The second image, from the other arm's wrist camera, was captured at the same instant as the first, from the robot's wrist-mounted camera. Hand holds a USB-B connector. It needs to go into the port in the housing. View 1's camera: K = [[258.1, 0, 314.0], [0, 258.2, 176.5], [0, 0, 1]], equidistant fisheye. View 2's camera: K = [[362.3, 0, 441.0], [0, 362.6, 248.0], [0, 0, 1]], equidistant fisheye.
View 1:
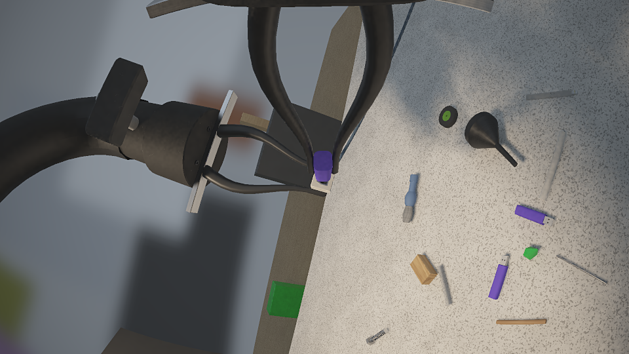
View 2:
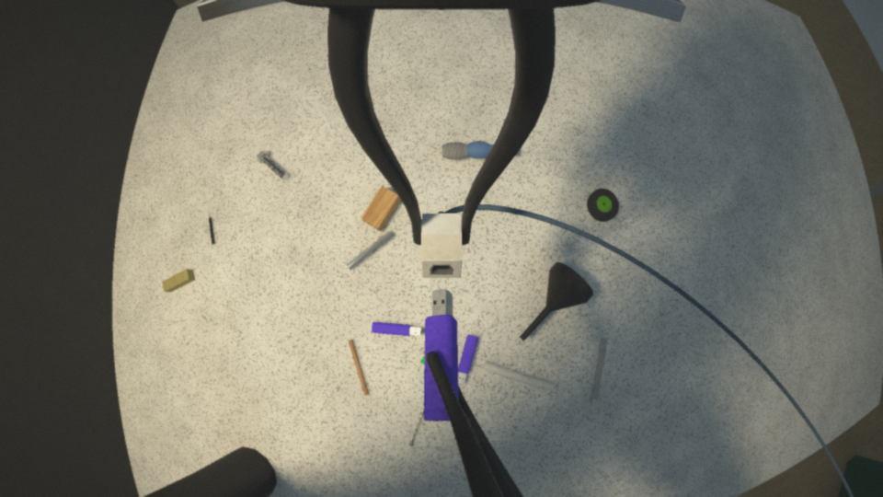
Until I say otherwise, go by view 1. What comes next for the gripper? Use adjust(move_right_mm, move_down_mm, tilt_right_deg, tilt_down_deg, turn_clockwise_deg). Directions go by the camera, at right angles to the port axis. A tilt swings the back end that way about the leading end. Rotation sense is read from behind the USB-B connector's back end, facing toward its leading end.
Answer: adjust(0.1, 0.0, 0, 0, 16)
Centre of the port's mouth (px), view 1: [323, 178]
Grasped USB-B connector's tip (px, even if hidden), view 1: [323, 176]
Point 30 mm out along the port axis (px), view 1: [323, 171]
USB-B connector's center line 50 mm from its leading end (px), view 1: [322, 161]
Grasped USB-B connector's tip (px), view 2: [441, 292]
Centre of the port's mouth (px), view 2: [441, 269]
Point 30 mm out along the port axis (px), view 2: [441, 335]
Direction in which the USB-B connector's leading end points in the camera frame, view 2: [0.00, -0.86, 0.51]
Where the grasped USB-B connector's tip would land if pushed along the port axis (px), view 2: [441, 269]
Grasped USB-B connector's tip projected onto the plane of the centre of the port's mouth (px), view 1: [323, 178]
